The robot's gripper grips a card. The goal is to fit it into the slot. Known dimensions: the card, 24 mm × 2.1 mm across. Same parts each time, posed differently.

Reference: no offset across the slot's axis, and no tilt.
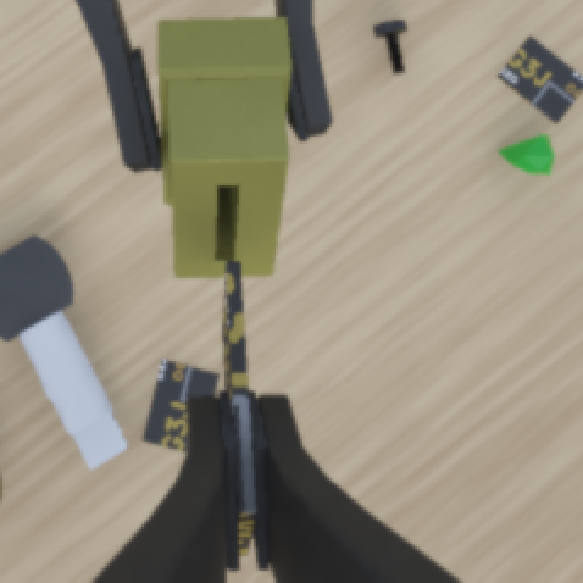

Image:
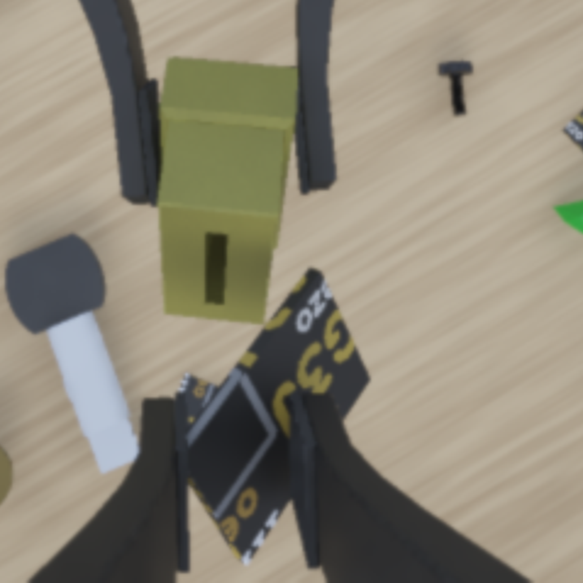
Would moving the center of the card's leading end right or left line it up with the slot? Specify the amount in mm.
Left, 19.0 mm

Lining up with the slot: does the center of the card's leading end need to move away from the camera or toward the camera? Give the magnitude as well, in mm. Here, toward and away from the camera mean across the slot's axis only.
Away, 1.1 mm

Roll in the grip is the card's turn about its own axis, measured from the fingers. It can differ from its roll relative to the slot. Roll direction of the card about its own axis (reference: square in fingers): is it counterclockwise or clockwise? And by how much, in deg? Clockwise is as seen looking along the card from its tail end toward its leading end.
Counterclockwise, 27 deg

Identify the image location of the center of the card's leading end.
(342, 324)

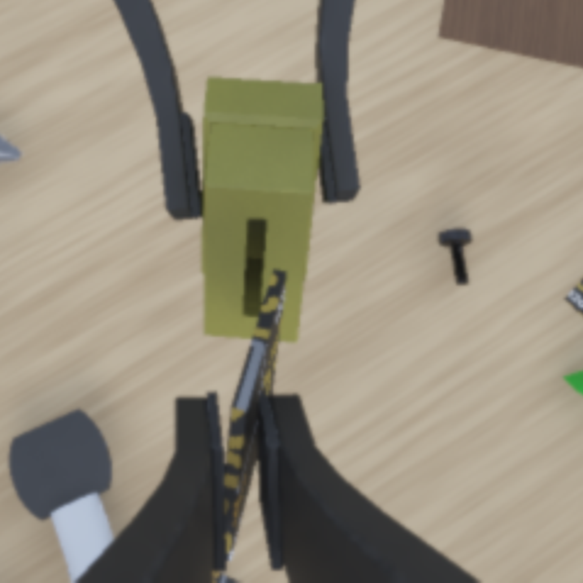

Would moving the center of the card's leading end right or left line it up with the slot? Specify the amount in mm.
Left, 3.4 mm

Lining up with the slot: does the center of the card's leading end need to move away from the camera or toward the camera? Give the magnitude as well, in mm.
Away, 1.5 mm

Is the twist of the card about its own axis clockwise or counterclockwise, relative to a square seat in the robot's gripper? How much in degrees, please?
Clockwise, 6 deg

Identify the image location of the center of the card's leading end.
(272, 337)

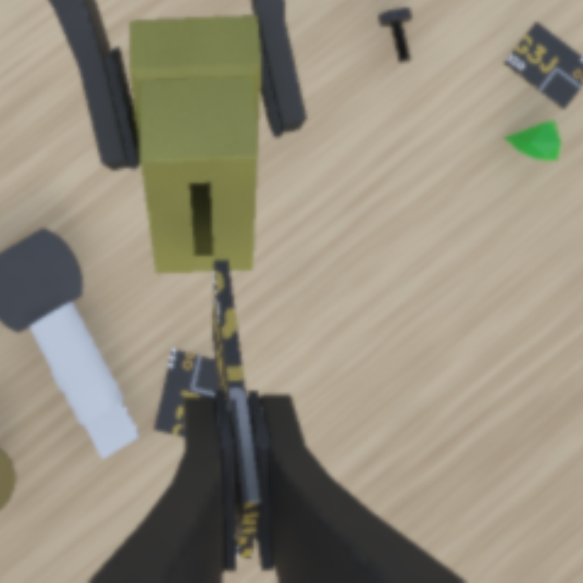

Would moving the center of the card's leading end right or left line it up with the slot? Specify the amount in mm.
Left, 2.2 mm

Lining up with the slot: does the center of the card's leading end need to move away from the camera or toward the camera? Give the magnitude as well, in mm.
Away, 0.6 mm

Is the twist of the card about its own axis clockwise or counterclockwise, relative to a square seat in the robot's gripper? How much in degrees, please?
0 deg

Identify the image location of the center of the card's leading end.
(219, 298)

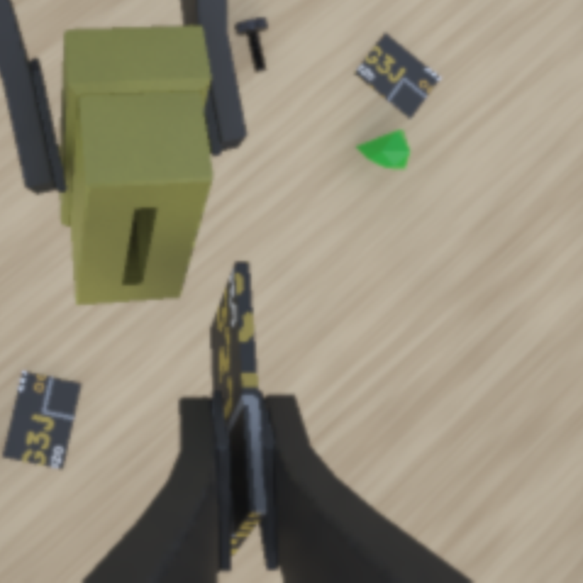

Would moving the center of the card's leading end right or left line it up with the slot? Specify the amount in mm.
Left, 12.0 mm

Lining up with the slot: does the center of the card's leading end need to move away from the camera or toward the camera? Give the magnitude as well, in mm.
Toward, 8.4 mm

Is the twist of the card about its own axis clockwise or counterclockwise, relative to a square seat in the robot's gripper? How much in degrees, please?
Clockwise, 8 deg

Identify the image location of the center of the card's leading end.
(228, 296)

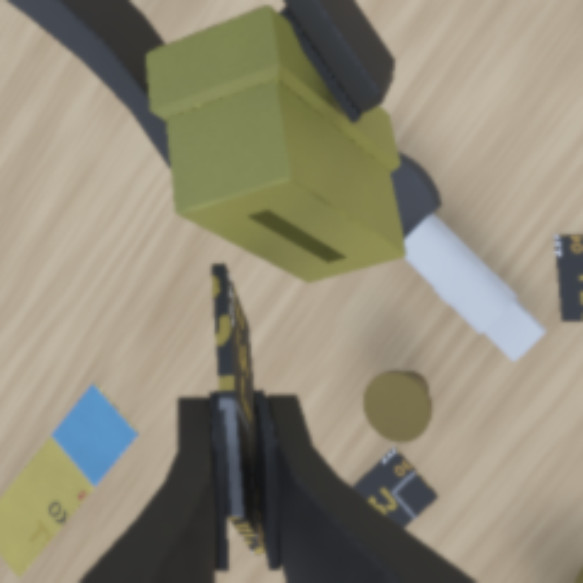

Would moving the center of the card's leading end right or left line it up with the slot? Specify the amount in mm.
Right, 10.8 mm

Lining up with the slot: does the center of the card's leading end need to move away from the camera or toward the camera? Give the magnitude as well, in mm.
Toward, 11.7 mm

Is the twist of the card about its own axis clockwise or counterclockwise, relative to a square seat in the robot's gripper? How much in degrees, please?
Counterclockwise, 10 deg

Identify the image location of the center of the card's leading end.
(230, 295)

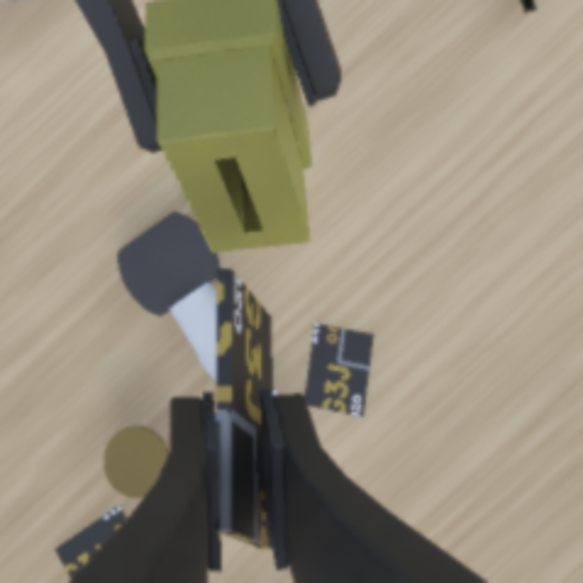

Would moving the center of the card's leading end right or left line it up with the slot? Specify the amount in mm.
0.0 mm

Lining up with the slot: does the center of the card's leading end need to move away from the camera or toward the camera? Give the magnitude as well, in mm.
Toward, 0.3 mm

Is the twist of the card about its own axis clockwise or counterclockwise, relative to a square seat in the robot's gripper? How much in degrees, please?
Counterclockwise, 17 deg

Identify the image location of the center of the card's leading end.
(245, 293)

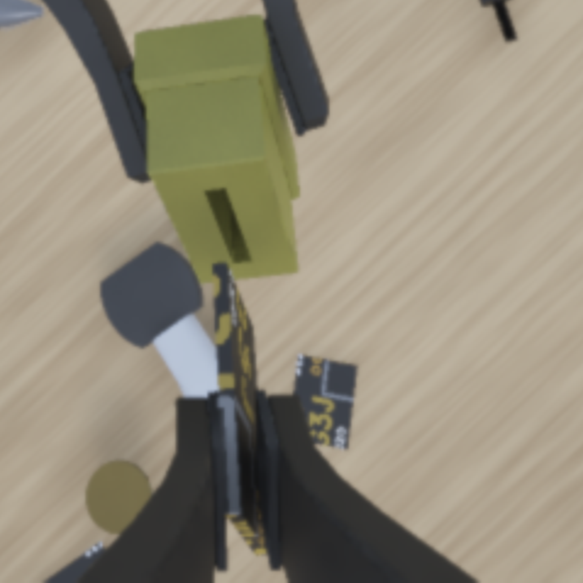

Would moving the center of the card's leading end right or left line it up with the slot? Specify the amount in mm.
0.0 mm

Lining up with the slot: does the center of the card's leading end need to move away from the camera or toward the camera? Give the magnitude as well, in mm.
Toward, 0.2 mm

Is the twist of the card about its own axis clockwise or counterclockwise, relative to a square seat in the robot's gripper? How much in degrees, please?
Counterclockwise, 11 deg

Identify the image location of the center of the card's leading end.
(233, 296)
